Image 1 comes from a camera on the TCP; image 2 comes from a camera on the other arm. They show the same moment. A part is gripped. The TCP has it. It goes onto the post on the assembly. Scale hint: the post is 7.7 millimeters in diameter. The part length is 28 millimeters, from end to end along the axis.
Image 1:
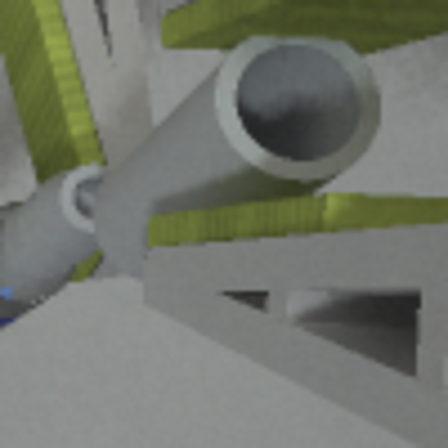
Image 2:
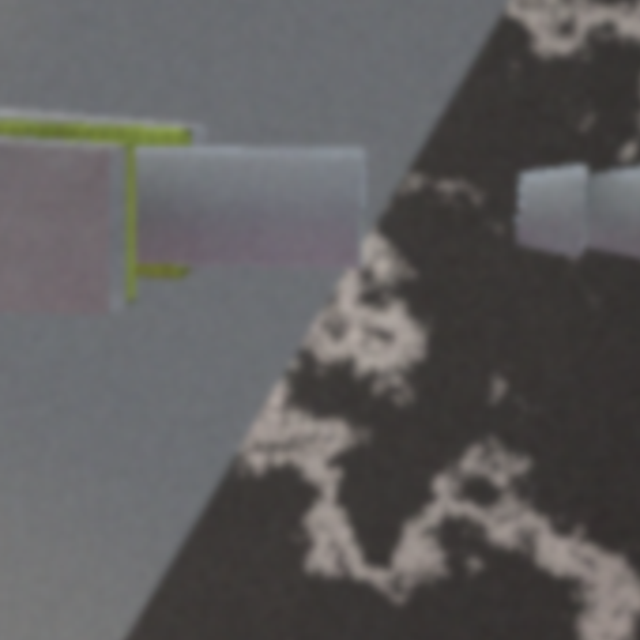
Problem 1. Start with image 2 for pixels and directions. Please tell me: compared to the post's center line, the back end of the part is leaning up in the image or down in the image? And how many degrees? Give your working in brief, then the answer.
Leading end at (364, 209)
20 mm back along its center line: (145, 205)
If it were straight, that would be at (147, 203)
The difference has a component of 1.7 px down in the image
At about 10.87 px/mm, that's 1.7 / 10.87 = 0.2 mm
Its back end leans asin(0.2 / 20) = 1° that way, so its leading end points up in the image
Answer: down, 1°

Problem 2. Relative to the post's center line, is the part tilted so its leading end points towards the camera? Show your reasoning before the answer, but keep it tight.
If it were straight, the part would be seen about 94° from end-on
It's seen about 90° from end-on
Its back end leans 94 - 90 = 4° towards the camera, so its leading end points away from the camera
Answer: no

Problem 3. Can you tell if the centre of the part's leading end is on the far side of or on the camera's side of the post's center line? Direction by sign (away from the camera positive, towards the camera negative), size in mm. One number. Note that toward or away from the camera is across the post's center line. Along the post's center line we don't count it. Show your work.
Image 2: leading end at (364, 209), post at (519, 209)
Image 1: leading end at (159, 220), post at (95, 198)
Let g be the gap along the axis, d the offset away from image 2's camera, and s the offset downward in image 2
s ≈ 0.4 mm
In image 2 it looks 13.7 mm out along the axis: 1.0 g + 0.02 d = 13.7
In image 1 it looks 4.4 mm across the axis (down is positive): 0.84 d + 0.54 s = 4.4
Solving: g = 13.6 mm, d = 5.0 mm
Answer: +5.0

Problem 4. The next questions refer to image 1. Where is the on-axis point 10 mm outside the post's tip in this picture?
(131, 170)

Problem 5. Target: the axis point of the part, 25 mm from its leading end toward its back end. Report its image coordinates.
(281, 116)

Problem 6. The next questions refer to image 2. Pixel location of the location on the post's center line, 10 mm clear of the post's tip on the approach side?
(401, 206)

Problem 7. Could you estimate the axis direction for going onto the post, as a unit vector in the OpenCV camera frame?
[0.98, 0.05, -0.21]

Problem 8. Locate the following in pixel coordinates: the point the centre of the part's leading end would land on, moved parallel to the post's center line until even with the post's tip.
(518, 213)

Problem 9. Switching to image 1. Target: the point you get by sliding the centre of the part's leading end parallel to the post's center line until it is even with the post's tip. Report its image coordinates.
(107, 254)

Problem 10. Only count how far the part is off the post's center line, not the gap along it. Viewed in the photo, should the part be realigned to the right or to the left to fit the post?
Left

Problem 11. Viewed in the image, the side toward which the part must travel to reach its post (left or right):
Left
